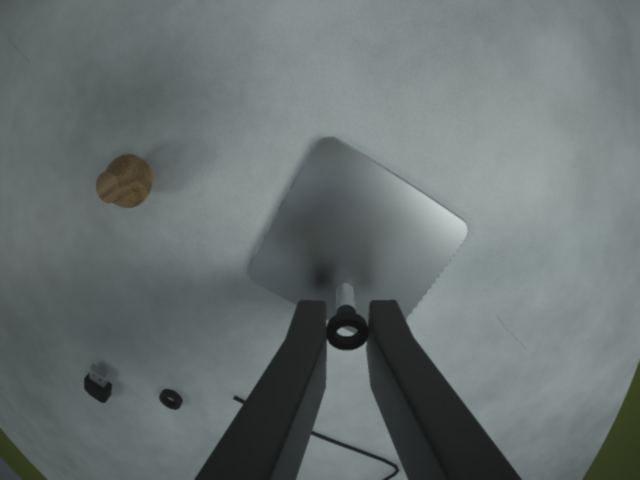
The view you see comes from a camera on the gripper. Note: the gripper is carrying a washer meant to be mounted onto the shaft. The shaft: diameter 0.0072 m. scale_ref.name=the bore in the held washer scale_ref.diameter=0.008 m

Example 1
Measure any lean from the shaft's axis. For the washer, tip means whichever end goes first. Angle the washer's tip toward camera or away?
away
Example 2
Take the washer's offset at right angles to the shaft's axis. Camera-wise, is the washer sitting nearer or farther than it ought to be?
farther
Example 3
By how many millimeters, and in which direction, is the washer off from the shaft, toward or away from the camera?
1.2 mm away from the camera
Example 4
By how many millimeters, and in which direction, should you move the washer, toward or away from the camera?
1.2 mm toward the camera
